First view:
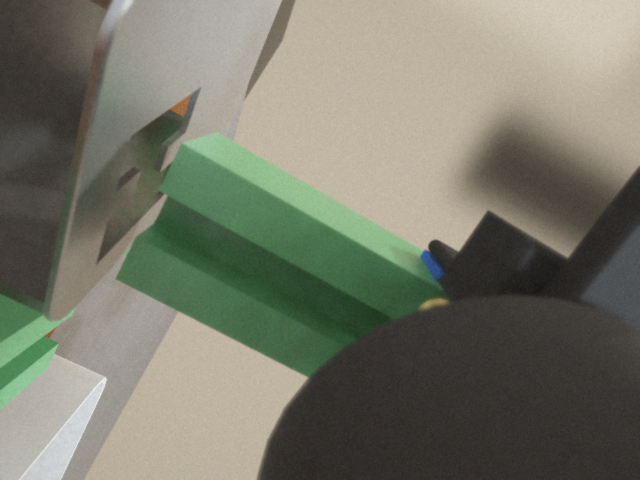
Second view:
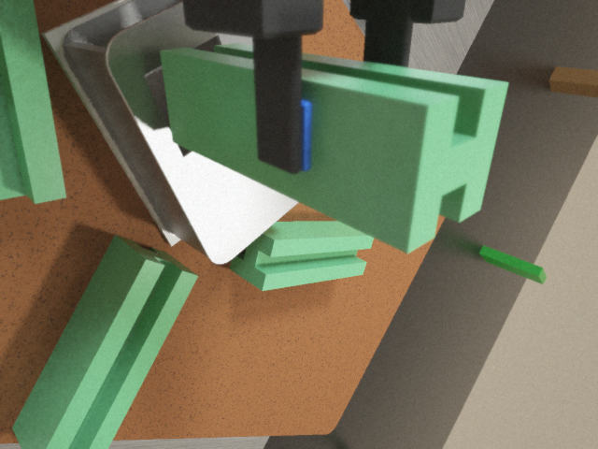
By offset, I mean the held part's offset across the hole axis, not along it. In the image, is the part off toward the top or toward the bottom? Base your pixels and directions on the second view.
Top
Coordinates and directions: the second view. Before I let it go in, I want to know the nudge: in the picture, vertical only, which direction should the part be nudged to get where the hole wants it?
Down
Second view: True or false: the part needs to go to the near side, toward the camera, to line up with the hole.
False
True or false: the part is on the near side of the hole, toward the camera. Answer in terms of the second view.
True
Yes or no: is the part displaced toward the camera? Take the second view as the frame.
Yes
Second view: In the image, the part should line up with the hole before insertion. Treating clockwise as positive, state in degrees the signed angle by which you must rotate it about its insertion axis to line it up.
-19°
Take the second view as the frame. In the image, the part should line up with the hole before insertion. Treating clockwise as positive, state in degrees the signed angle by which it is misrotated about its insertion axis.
+19°
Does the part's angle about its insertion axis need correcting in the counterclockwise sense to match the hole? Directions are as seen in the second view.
Yes.
